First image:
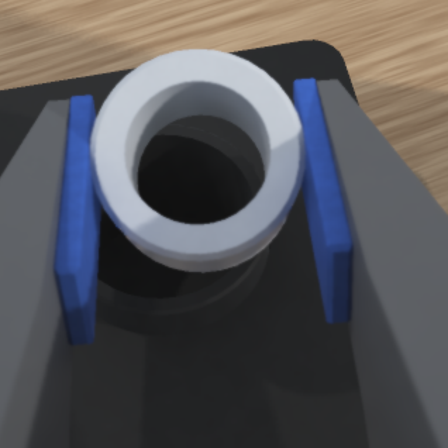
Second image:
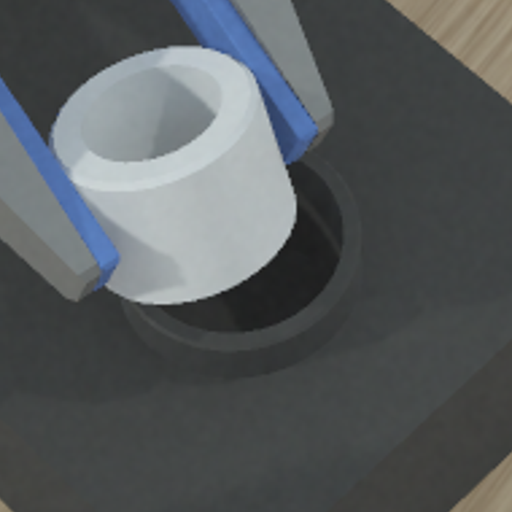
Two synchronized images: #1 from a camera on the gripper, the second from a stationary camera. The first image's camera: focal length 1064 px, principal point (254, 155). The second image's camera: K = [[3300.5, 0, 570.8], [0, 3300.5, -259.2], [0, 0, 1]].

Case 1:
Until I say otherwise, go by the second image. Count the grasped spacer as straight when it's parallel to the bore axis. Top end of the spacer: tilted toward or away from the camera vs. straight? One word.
away
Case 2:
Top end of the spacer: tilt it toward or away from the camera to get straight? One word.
toward
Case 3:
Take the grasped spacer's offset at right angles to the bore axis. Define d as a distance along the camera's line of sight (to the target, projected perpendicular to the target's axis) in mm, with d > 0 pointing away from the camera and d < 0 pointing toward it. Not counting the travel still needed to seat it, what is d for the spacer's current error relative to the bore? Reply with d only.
-2.5
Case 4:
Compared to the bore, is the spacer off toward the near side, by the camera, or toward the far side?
Toward the near side, 2.5 mm.
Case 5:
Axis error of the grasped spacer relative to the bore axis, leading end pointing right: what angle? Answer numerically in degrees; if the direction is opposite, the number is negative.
+9
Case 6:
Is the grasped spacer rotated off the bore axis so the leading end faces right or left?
Right
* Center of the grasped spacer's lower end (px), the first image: (201, 177)
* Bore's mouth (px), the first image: (161, 212)
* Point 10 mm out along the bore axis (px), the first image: (156, 168)
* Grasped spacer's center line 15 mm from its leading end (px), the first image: (197, 153)
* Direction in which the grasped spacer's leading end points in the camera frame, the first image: [-0.03, 0.18, 0.98]
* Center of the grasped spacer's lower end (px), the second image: (194, 229)
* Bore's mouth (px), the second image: (236, 237)
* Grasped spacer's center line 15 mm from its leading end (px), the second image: (153, 119)
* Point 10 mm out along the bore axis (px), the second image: (230, 188)
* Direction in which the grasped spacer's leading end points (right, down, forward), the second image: [0.21, 0.81, 0.54]
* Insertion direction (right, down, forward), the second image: [-0.01, 0.62, 0.79]
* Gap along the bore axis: 7.3 mm
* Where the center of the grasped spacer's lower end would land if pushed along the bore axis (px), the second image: (199, 264)
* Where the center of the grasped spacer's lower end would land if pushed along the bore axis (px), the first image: (202, 208)
